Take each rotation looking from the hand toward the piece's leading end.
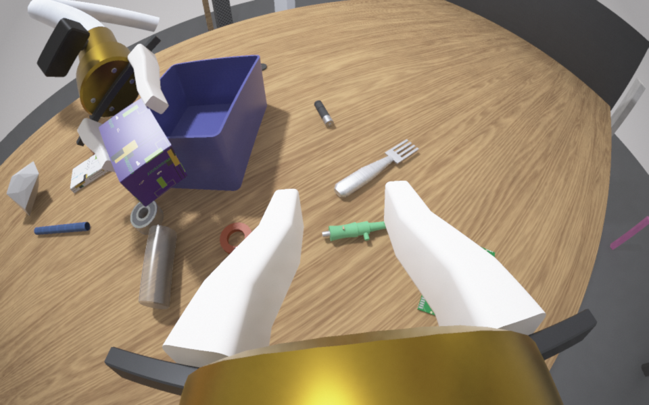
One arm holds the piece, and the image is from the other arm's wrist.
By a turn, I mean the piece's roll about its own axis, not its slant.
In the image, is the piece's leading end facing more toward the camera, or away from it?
toward
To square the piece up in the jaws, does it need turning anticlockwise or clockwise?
clockwise
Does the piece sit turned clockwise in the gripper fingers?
no
